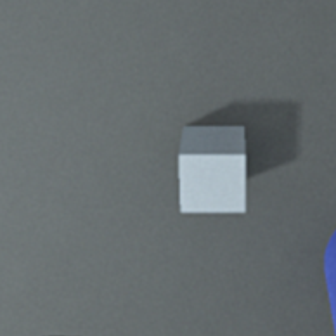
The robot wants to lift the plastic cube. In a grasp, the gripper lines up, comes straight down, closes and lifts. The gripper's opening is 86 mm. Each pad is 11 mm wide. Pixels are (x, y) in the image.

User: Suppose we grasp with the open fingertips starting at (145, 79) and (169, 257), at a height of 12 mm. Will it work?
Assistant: No
